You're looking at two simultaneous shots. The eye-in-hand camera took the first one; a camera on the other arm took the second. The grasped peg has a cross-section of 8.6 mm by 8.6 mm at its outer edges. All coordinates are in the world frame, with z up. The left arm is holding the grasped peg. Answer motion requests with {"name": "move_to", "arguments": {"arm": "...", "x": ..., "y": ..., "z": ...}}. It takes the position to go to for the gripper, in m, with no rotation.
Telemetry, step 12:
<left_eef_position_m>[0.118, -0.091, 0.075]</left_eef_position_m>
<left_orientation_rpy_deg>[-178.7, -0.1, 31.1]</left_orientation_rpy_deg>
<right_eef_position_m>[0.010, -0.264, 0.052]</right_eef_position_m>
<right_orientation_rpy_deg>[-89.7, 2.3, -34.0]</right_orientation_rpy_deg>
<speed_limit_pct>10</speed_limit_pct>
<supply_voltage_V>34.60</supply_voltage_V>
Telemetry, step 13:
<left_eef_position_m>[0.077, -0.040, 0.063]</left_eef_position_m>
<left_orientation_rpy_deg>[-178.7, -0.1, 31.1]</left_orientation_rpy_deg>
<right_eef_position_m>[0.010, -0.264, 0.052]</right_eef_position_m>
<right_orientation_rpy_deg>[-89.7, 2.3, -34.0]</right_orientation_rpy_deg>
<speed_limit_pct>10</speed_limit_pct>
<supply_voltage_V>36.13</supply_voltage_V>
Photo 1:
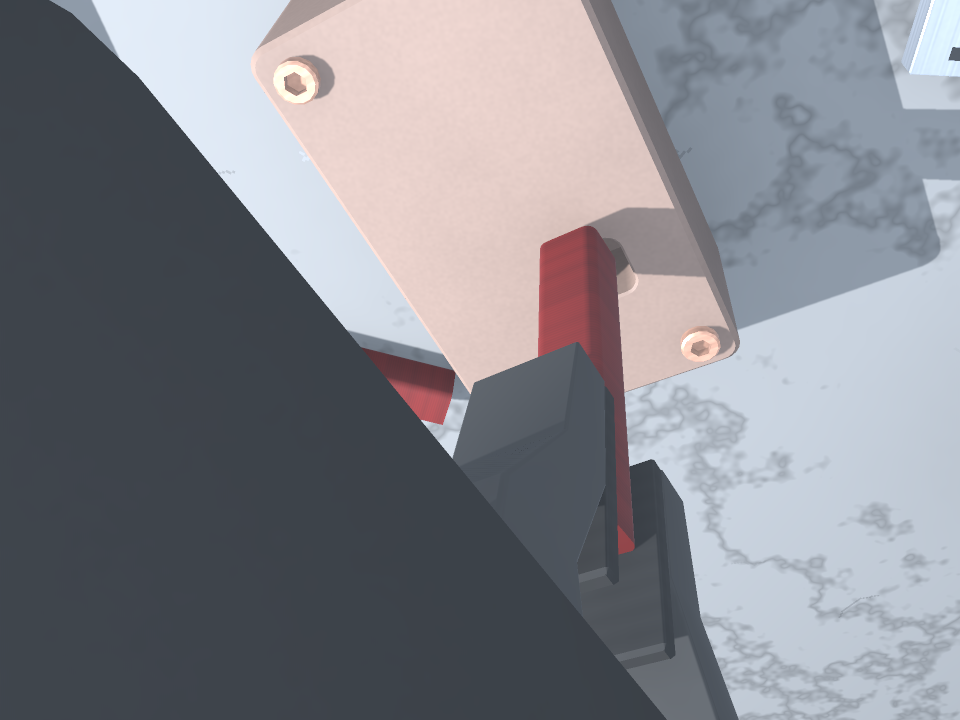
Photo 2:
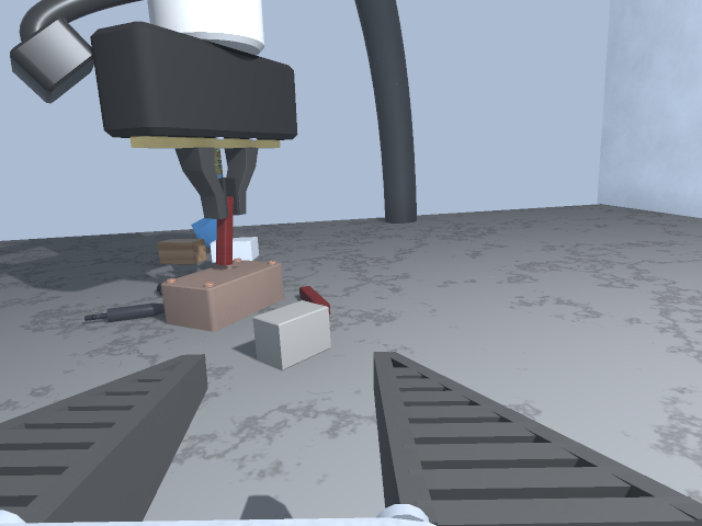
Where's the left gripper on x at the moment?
0.077 m
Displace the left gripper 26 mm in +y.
{"name": "move_to", "arguments": {"arm": "left", "x": 0.077, "y": -0.014, "z": 0.063}}
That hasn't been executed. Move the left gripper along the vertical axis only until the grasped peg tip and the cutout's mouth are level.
{"name": "move_to", "arguments": {"arm": "left", "x": 0.077, "y": -0.040, "z": 0.059}}
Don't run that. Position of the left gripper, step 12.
[0.118, -0.091, 0.075]
